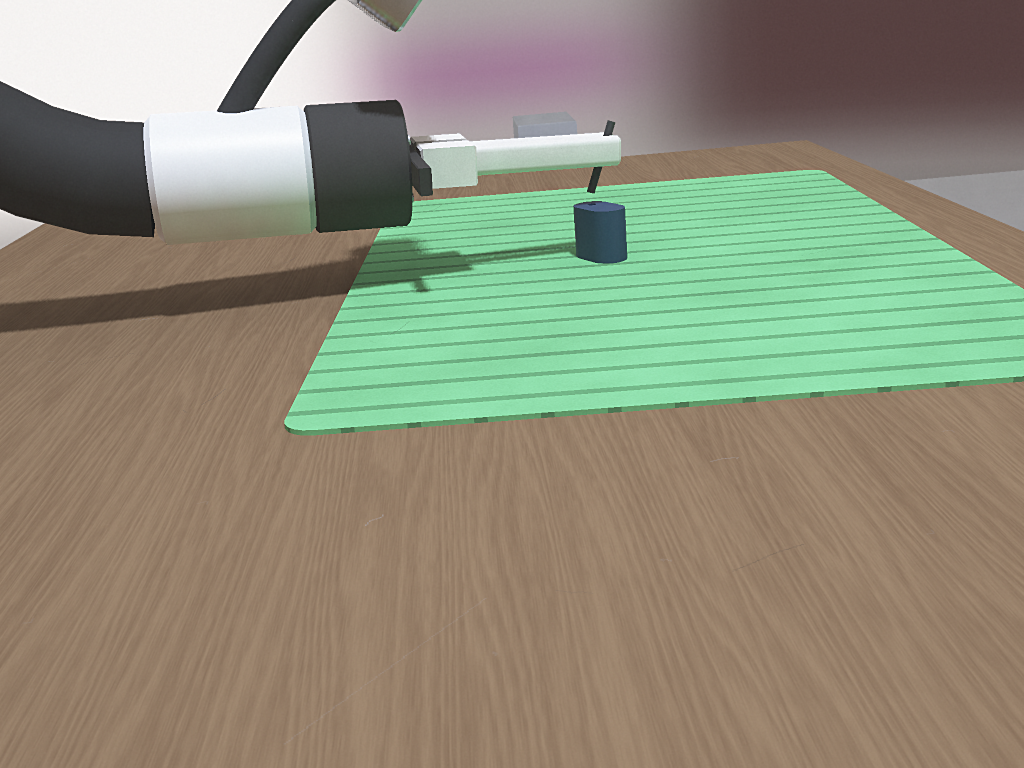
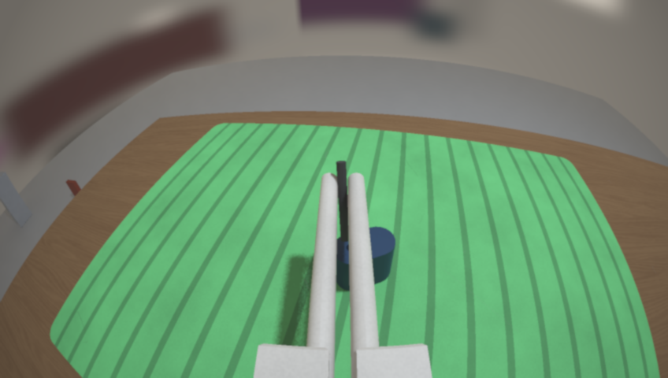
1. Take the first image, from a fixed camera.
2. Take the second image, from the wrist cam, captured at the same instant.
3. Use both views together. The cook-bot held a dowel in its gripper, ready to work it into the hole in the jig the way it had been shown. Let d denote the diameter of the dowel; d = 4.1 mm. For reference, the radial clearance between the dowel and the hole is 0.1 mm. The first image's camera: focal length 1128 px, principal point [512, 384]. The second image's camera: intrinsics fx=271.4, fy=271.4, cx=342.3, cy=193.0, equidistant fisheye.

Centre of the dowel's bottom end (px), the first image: [590, 192]
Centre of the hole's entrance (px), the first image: [591, 204]
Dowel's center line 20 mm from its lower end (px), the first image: [601, 153]
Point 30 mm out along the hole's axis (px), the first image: [588, 144]
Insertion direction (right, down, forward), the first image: [0.08, 0.94, 0.34]
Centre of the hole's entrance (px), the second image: [350, 247]
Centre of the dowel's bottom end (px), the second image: [345, 239]
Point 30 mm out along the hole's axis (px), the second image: [349, 201]
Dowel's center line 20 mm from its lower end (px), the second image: [343, 199]
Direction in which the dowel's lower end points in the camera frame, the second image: [0.05, 0.94, 0.35]
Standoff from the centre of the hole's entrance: 5.6 mm
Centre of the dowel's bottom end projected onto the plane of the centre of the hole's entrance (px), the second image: [345, 247]
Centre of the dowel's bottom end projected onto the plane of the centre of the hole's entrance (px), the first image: [591, 203]
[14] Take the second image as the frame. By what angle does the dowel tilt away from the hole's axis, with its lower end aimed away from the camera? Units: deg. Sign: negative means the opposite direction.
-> -21
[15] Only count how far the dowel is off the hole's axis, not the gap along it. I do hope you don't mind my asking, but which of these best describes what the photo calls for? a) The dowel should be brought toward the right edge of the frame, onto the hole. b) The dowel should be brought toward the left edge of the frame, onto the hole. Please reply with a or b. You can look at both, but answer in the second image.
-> a
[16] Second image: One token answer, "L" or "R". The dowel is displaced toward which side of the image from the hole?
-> L
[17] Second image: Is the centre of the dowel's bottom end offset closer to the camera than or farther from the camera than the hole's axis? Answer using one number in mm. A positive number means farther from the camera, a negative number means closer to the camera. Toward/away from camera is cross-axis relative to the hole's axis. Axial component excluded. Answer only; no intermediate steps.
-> 0.4
